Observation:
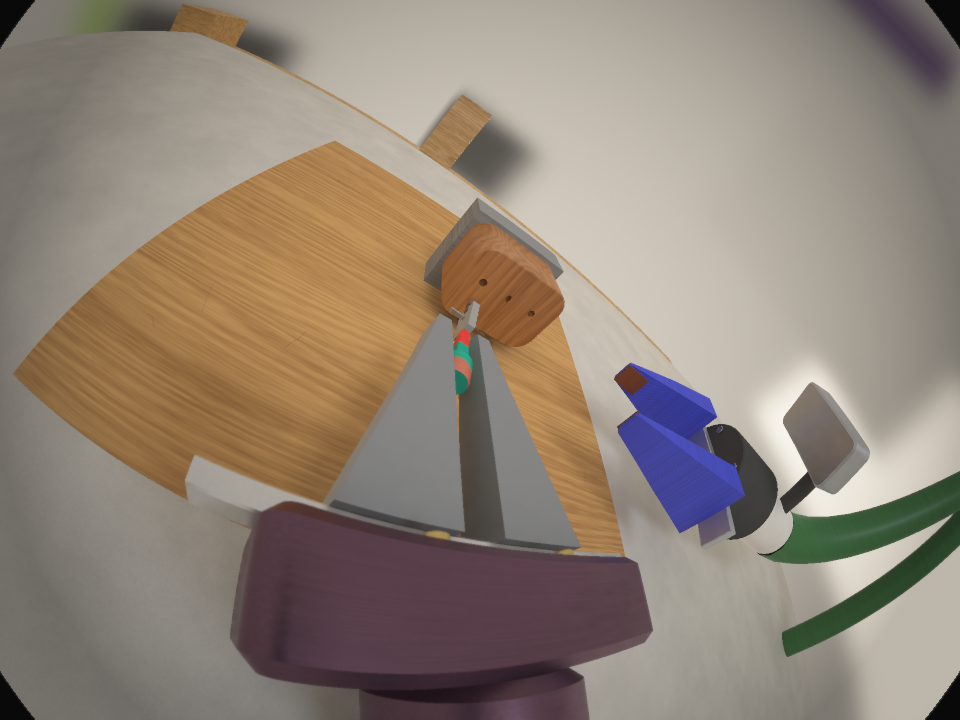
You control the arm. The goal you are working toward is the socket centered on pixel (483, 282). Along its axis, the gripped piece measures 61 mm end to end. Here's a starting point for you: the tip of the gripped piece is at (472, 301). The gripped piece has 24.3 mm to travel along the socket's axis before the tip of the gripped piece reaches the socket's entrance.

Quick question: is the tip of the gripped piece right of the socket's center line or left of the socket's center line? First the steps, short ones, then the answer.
Tip at (472, 301), socket at (483, 282)
Gap along the axis ≈ 24.3 mm
Pushed straight in, it lands at (469, 275)
Its miss has a component of 12.1 px left
Scale that way ≈ 1.91 px/mm
Offset = 12.1 / 1.91 = 6.3 mm
Answer: Left
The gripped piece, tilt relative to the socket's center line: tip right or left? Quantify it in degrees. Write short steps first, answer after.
Tip at (472, 301)
50 mm back along its center line: (456, 362)
If it were straight, that would be at (479, 379)
The difference has a component of 19.8 px left
At about 2.84 px/mm, that's 19.8 / 2.84 = 7.0 mm
Its rear end leans asin(7.0 / 50) = 8° that way, so its tip points right
Answer: Right, 8°
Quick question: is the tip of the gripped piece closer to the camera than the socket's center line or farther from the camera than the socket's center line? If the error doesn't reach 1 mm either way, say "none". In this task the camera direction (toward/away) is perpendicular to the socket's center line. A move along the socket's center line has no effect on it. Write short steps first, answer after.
Tip at (472, 301), socket at (483, 282)
Gap along the axis ≈ 24.3 mm
Pushed straight in, it lands at (469, 275)
Its miss has a component of 9.2 px closer to the camera
Scale that way ≈ 1.63 px/mm
Offset = 9.2 / 1.63 = 5.6 mm
Answer: Closer
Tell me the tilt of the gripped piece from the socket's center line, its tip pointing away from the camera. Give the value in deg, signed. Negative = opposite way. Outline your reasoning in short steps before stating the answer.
Tip at (472, 301)
50 mm back along its center line: (456, 362)
If it were straight, that would be at (479, 379)
The difference has a component of 17.3 px closer to the camera
At about 2.0 px/mm, that's 17.3 / 2.0 = 8.6 mm
Its rear end leans asin(8.6 / 50) = 10° that way, so its tip points farther from the camera
Answer: 10
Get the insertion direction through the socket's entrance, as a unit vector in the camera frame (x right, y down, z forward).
[-0.07, -0.69, 0.72]
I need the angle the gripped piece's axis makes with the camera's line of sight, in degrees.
26°
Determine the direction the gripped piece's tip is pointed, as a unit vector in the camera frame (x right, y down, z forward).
[0.09, -0.56, 0.82]
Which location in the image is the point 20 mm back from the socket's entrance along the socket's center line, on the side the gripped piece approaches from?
(486, 304)
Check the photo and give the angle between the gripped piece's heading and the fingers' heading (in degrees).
13°
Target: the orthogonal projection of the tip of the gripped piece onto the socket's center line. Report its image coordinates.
(486, 309)
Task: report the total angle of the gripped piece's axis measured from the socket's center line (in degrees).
13°
